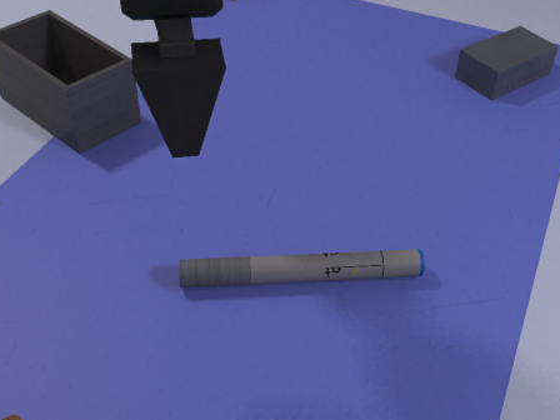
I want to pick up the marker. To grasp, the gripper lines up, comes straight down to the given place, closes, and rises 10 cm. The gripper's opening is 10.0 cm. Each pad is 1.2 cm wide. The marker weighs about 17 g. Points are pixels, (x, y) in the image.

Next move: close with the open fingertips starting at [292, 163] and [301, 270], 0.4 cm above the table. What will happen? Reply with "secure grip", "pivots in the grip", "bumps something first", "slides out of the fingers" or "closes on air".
bumps something first
